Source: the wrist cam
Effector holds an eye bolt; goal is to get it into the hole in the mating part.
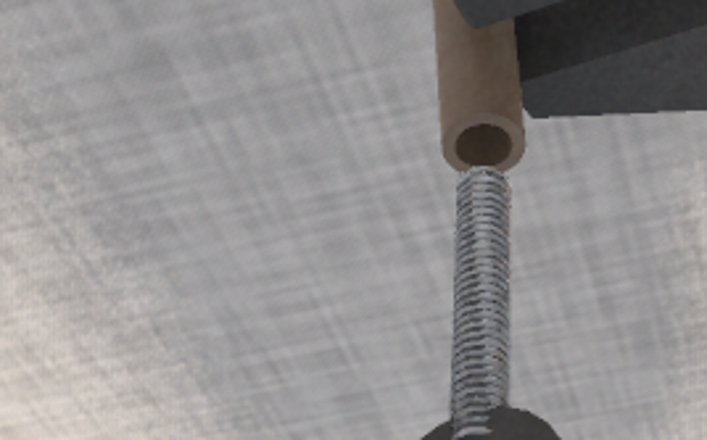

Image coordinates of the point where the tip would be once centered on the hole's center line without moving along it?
(489, 223)
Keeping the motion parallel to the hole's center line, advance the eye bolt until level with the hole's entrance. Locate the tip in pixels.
(478, 106)
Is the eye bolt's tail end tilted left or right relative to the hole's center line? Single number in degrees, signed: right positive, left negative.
-4
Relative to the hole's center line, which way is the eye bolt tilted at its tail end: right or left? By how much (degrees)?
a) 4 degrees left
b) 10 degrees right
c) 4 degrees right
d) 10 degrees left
a
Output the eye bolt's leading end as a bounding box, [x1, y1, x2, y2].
[457, 164, 510, 204]
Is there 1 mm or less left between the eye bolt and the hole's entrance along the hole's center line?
no
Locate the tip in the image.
(484, 184)
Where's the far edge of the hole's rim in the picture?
(485, 167)
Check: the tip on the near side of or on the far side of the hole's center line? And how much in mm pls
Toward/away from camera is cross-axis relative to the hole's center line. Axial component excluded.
near side, 4.9 mm
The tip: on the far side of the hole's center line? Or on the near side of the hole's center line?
near side
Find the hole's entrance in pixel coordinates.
(483, 146)
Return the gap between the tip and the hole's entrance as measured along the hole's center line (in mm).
10.1 mm
